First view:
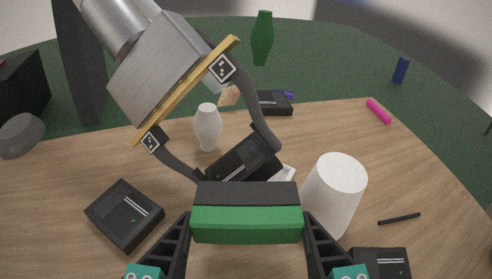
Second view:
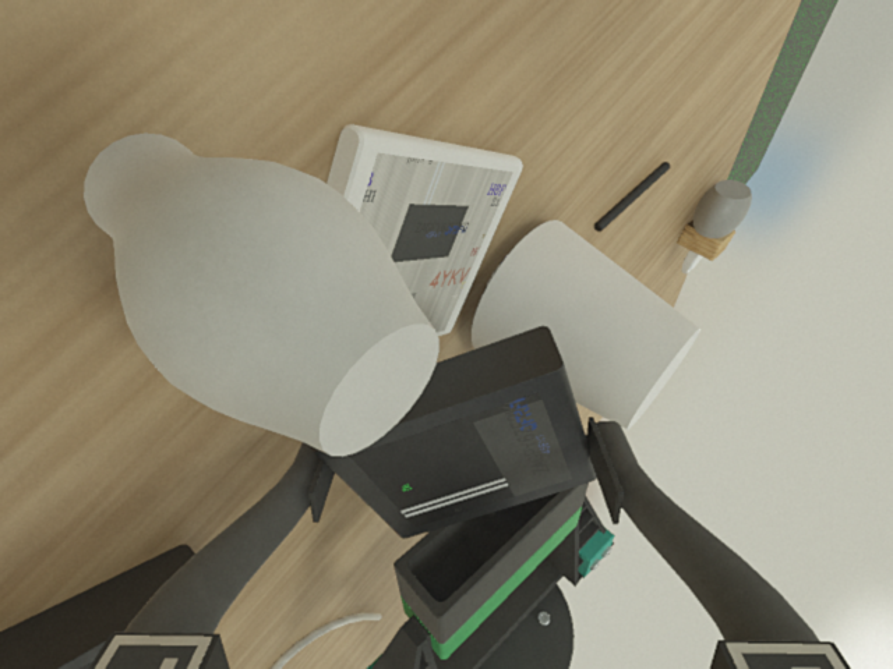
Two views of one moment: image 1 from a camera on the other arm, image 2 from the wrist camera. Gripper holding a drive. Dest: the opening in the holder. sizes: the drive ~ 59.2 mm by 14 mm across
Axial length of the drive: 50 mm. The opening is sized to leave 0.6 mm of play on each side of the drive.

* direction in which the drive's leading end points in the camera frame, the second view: [0.34, 0.65, 0.68]
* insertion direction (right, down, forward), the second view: [0.03, 0.72, 0.69]
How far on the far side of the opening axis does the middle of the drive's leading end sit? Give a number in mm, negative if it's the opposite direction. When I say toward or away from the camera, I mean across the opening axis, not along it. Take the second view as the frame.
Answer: 3
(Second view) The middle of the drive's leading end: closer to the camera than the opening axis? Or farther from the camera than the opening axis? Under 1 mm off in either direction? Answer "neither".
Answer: farther
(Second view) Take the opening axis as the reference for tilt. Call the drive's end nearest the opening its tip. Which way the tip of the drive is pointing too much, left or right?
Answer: It points too much to the right.
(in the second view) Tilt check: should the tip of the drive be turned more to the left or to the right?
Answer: left
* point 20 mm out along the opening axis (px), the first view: [247, 172]
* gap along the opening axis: 9 mm
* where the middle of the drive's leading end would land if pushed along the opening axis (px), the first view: [247, 195]
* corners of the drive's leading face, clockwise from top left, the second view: [396, 497], [583, 437], [599, 479], [399, 541]
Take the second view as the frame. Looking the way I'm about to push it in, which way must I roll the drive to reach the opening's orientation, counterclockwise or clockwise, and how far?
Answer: Counterclockwise, 34°.
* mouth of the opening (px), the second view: [499, 514]
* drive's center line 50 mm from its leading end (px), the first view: [233, 156]
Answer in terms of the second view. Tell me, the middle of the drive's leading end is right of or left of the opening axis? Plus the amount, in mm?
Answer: left, 3 mm
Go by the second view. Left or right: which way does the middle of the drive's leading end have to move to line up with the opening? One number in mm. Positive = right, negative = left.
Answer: 3
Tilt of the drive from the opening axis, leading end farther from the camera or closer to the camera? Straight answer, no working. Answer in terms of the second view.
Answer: farther
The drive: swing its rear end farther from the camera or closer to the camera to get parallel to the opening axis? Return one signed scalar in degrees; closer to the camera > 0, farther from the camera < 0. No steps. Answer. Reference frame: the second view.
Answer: -5
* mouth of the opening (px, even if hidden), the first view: [247, 191]
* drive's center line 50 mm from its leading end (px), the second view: [430, 389]
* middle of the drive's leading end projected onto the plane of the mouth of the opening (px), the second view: [491, 505]
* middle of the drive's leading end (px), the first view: [247, 186]
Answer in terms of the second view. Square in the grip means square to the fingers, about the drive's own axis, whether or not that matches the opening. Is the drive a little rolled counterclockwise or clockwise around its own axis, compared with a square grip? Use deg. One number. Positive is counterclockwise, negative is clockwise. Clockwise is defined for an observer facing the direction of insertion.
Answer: 10
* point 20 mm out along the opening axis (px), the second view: [502, 478]
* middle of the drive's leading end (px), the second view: [492, 489]
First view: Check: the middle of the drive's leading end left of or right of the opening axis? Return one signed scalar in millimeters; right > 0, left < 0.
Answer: 0
